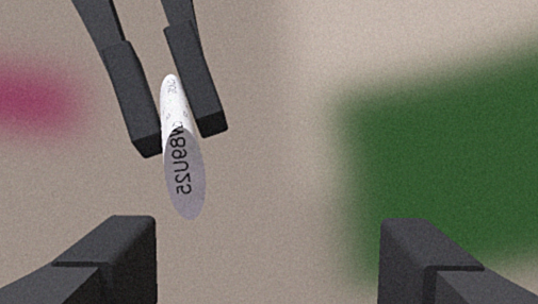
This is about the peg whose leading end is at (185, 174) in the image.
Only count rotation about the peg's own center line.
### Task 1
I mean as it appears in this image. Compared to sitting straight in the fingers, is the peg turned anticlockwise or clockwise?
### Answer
clockwise

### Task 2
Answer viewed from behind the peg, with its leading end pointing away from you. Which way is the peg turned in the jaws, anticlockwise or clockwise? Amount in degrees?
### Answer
anticlockwise, 12.7 deg
